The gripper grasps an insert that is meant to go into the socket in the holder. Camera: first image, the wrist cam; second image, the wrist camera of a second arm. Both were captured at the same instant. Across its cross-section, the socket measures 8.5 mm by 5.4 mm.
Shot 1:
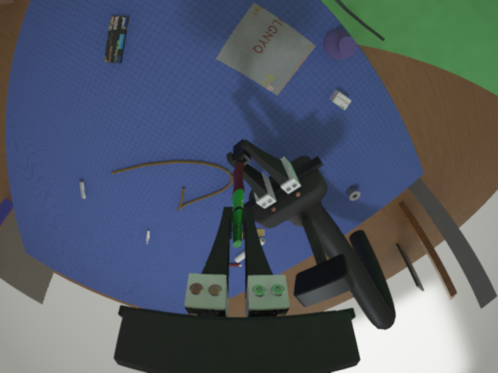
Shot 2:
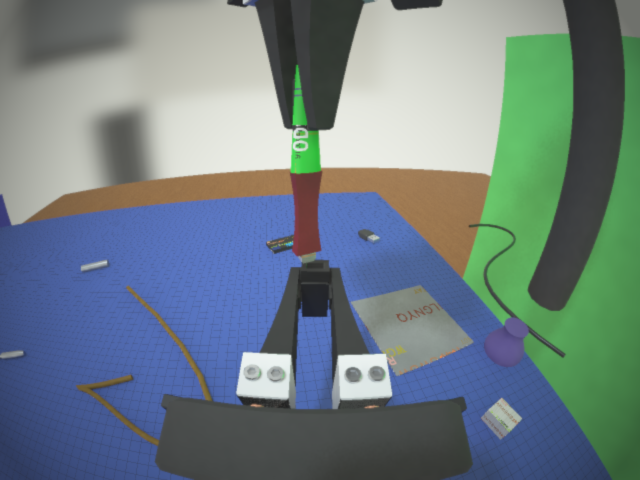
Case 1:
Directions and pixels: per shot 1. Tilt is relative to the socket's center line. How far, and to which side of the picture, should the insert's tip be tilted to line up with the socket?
2° to the left
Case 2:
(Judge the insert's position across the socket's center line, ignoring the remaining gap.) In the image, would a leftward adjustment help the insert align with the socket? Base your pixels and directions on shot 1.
No
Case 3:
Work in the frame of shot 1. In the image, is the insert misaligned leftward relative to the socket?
Yes
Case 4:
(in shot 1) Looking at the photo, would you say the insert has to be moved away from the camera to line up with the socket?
No
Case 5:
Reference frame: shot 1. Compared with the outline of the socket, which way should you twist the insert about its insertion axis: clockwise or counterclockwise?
Twist it clockwise.
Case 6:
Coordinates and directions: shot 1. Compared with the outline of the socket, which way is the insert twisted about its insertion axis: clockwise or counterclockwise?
It's twisted counterclockwise.
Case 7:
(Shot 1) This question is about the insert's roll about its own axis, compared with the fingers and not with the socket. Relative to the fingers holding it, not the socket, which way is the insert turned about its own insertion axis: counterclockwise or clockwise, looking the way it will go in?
Clockwise
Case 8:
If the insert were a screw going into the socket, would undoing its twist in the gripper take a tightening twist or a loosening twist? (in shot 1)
It would take a loosening twist of 20 degrees.
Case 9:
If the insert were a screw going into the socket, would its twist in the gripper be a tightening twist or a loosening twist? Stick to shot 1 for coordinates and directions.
It would be a tightening twist of 20 degrees.
